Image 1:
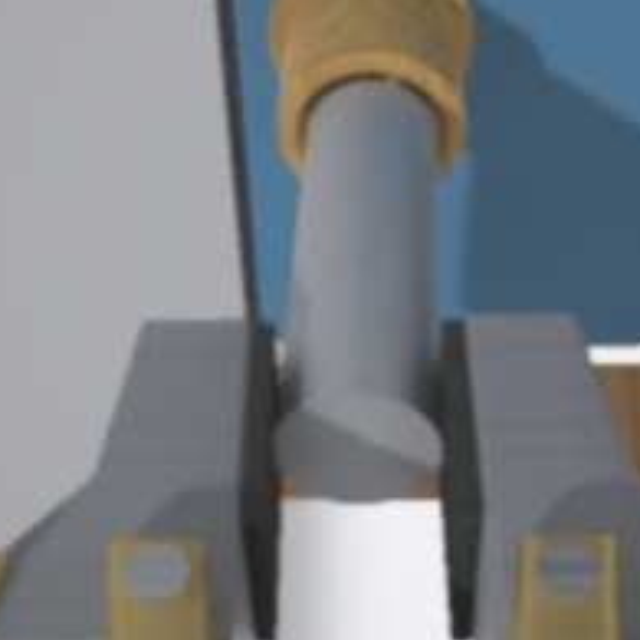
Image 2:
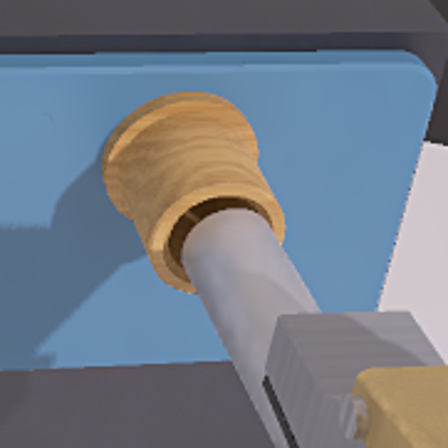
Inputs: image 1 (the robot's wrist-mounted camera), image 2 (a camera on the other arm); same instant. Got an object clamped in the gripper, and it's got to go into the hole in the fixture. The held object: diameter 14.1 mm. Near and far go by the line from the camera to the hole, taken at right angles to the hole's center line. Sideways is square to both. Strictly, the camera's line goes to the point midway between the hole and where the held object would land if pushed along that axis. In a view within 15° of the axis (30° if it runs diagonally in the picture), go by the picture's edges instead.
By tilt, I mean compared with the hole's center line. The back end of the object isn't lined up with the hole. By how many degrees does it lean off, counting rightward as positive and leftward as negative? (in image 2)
+2°

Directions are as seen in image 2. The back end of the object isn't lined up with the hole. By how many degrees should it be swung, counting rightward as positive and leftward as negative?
-2°

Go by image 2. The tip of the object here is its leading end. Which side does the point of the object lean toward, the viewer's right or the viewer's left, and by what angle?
The viewer's left, 2°

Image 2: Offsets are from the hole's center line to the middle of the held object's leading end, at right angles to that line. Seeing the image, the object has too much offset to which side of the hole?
The right

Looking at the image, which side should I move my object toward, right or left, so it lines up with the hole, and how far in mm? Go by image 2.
Left, 0.8 mm
